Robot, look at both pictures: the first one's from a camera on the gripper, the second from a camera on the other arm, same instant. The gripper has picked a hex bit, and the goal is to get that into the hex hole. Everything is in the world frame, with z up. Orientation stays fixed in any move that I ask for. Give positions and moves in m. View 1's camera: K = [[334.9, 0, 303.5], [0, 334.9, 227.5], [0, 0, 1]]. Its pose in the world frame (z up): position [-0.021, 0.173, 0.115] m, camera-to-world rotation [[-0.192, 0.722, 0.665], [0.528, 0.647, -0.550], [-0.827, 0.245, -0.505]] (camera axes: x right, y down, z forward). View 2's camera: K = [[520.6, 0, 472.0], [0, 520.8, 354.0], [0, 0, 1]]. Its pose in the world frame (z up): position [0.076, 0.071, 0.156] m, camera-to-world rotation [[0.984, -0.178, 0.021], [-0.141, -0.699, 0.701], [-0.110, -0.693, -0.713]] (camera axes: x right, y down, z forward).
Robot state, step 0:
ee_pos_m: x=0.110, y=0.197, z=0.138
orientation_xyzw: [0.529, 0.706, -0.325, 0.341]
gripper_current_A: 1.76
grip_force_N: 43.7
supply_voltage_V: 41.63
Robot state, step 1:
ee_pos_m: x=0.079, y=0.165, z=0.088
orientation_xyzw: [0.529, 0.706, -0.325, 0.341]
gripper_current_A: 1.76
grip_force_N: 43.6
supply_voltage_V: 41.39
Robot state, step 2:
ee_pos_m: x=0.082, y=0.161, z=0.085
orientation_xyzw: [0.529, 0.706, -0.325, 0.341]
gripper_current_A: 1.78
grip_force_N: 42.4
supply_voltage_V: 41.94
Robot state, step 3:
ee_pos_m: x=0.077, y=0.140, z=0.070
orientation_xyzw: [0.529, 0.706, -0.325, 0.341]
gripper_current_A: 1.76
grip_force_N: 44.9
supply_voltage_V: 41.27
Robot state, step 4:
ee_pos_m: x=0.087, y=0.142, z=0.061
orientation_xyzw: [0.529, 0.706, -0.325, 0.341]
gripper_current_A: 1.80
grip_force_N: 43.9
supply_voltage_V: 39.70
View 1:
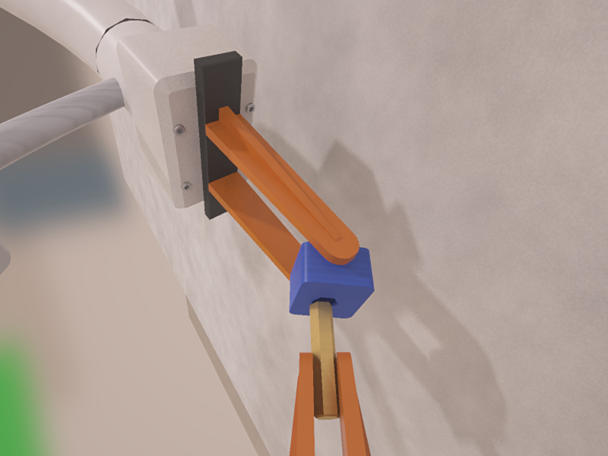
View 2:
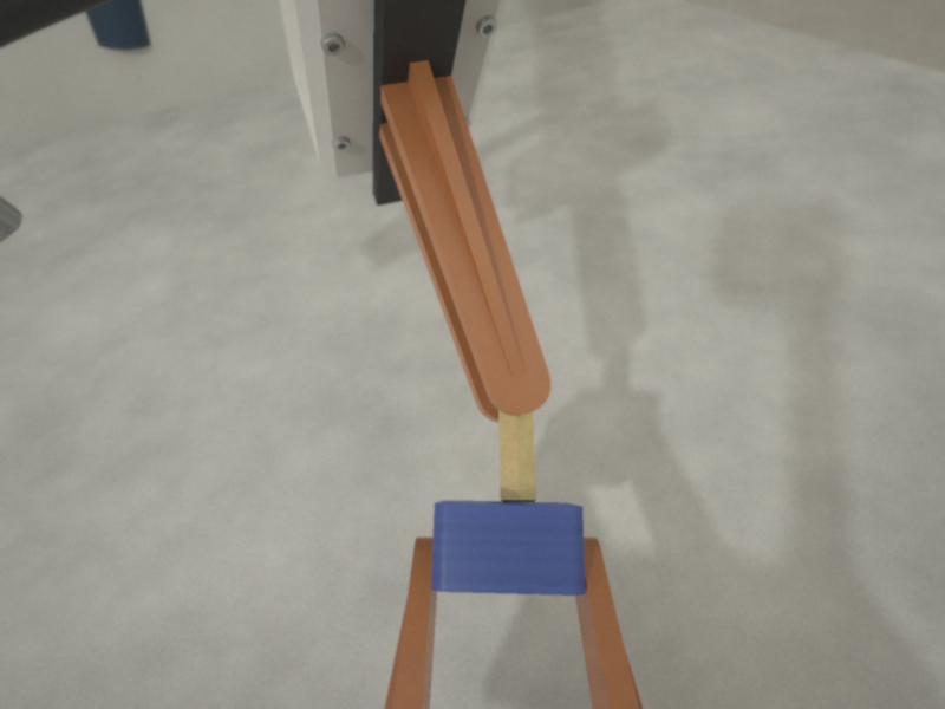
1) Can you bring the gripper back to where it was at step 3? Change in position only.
x=-0.010, y=-0.002, z=0.009
